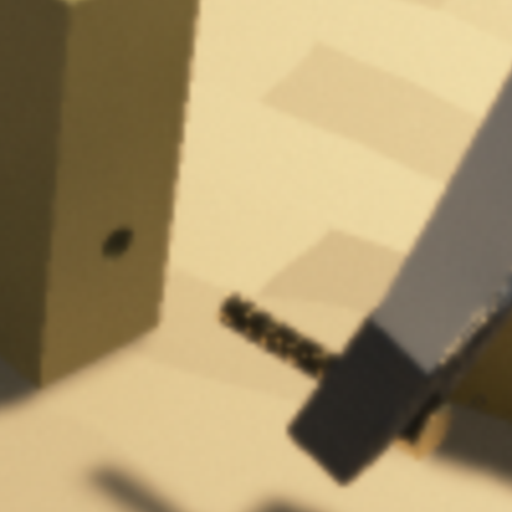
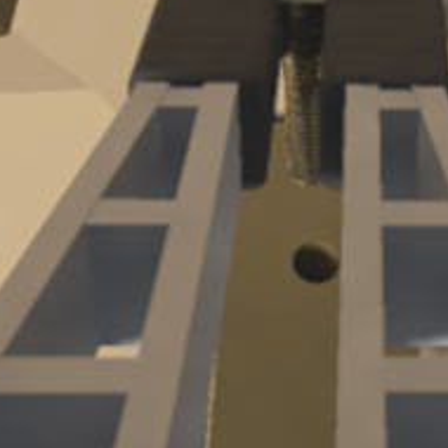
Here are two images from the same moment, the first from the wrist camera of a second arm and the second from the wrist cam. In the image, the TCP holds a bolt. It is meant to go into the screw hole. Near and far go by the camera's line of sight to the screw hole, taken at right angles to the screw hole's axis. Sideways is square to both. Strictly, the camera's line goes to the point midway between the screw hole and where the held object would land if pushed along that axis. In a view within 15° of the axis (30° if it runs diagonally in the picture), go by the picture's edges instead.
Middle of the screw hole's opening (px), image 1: (116, 244)
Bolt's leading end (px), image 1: (227, 307)
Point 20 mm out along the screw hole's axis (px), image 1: (213, 318)
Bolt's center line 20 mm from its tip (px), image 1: (343, 377)
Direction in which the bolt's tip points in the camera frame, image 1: [-0.73, -0.42, 0.53]
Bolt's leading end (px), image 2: (310, 169)
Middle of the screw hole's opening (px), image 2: (315, 262)
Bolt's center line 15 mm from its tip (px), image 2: (307, 82)
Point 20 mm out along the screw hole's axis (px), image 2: (336, 167)
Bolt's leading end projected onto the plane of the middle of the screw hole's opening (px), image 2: (292, 262)
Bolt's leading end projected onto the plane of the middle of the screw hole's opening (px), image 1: (131, 235)
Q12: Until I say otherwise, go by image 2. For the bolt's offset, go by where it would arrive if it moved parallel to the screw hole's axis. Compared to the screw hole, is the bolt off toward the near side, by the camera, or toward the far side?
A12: Toward the near side, 0.6 mm.
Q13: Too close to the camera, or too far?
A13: Too close.
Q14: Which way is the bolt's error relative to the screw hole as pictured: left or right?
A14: Left
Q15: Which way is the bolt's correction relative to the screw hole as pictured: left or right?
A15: Right
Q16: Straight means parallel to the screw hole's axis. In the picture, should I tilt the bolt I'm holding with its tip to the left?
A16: Yes
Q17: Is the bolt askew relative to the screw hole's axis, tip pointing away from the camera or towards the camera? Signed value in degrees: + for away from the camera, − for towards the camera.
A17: 1
